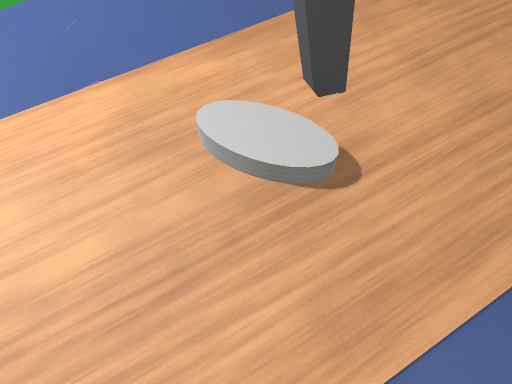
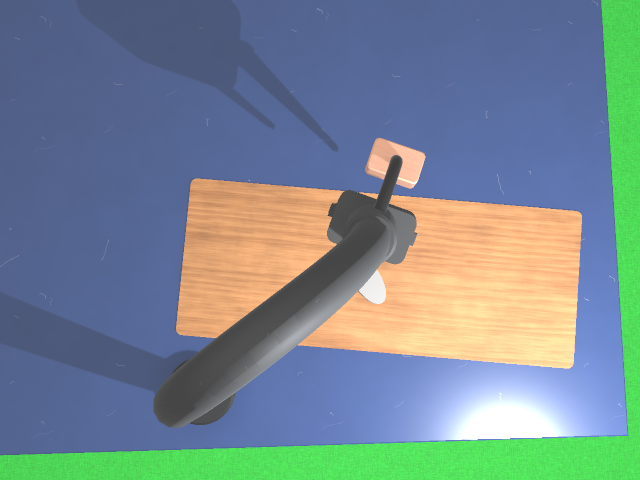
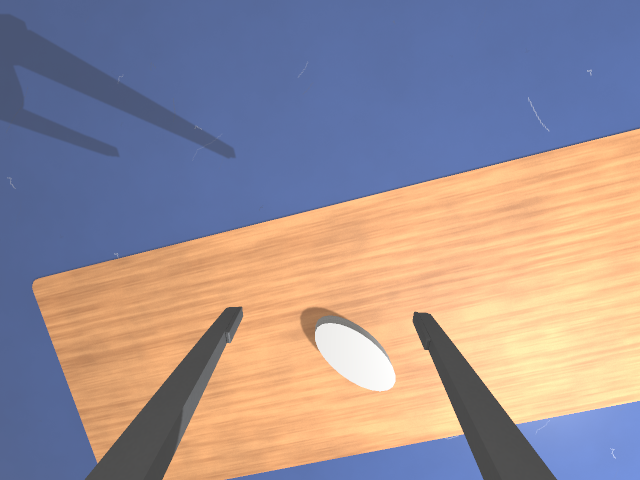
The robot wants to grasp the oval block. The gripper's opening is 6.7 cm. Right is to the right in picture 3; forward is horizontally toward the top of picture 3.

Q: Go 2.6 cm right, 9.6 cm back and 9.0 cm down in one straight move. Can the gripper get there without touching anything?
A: Yes
